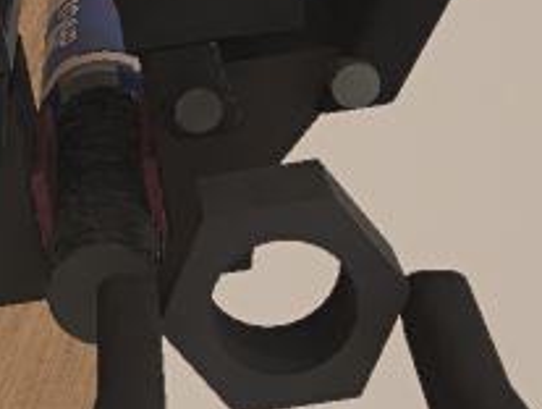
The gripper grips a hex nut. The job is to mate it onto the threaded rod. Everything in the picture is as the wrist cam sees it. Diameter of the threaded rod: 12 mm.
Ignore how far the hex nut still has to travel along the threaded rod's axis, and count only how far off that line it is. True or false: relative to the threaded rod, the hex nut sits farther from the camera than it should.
False
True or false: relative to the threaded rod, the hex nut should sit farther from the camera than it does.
True
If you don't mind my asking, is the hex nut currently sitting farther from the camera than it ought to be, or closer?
closer
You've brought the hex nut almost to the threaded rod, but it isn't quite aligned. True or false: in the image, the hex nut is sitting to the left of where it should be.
False
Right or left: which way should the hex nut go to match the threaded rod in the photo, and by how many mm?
Left, 16 mm
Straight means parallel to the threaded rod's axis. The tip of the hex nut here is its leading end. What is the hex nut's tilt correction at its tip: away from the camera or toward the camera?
The tip needs 7° toward the camera.
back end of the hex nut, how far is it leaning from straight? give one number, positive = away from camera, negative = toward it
-7°
